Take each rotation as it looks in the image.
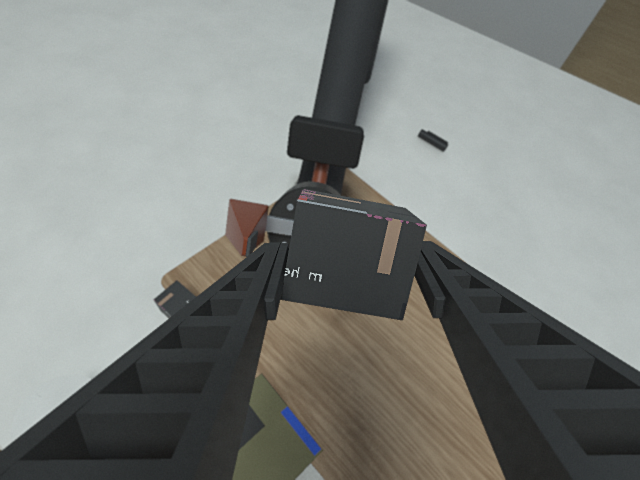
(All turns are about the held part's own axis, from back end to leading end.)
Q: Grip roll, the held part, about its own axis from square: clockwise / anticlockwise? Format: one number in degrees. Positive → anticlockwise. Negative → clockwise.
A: -11
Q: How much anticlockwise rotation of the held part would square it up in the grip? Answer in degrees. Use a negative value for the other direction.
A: 11
